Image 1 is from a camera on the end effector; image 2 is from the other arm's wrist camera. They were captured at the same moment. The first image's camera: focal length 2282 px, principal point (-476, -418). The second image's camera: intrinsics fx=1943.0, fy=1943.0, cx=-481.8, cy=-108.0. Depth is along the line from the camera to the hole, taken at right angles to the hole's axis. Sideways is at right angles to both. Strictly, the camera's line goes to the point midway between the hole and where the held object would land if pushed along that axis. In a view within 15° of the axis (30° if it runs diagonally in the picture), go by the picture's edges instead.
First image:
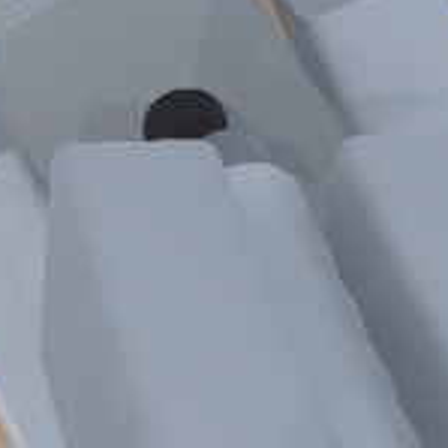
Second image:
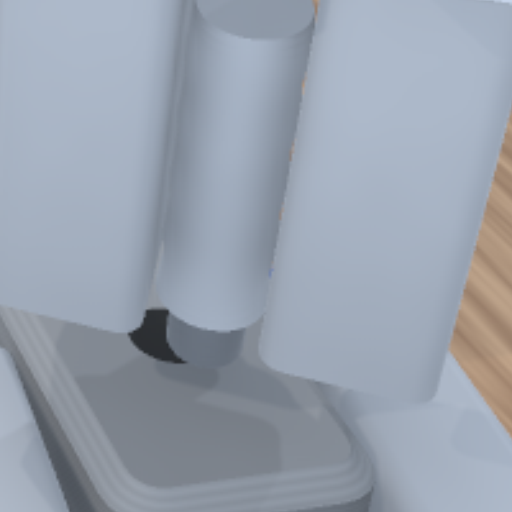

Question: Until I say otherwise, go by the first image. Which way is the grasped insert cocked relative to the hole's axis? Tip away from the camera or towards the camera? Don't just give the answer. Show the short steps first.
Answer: If it were straight, the grasped insert would be seen about 32° from end-on
It's seen about 40° from end-on
Its back end leans 40 - 32 = 8° away from the camera, so its tip points towards the camera
Final answer: towards
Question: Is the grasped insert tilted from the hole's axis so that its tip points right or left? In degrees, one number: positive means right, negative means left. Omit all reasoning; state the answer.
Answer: +4
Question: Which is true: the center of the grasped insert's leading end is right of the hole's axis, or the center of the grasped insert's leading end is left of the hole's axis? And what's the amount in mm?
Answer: 1.5 mm right
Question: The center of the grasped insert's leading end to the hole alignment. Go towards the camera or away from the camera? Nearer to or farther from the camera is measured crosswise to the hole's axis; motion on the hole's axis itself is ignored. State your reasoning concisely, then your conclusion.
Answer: The first image: tip at (226, 159), hole at (185, 127)
The second image: tip at (204, 340), hole at (169, 335)
Let g be the gap along the axis, d the offset away from the first image's camera, and s the offset to the right in the first image
s ≈ 1.5 mm
In the first image it looks 3.3 mm out along the axis: 0.51 g + 0.86 d - 0.01 s = 3.3
In the second image it looks 0.1 mm out along the axis: 0.77 g - 0.58 d + 0.28 s = 0.1
Solving: g = 1.7 mm, d = 2.8 mm
Final answer: towards
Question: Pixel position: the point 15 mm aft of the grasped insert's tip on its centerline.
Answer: (285, 294)
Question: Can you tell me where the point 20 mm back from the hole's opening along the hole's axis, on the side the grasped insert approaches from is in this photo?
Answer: (264, 269)
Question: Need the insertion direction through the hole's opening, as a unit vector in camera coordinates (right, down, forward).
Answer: [0.02, -0.24, 0.97]
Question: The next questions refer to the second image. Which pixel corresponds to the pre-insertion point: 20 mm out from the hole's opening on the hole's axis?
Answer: (201, 127)
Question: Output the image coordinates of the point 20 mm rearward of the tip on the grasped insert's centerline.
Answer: (232, 154)
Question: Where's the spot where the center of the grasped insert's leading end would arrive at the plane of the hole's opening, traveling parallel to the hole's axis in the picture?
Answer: (201, 357)
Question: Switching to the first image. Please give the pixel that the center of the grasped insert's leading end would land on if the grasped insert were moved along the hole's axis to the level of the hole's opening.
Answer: (219, 147)
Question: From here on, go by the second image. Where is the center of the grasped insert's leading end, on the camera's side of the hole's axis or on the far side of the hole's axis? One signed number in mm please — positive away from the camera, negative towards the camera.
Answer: -1.9
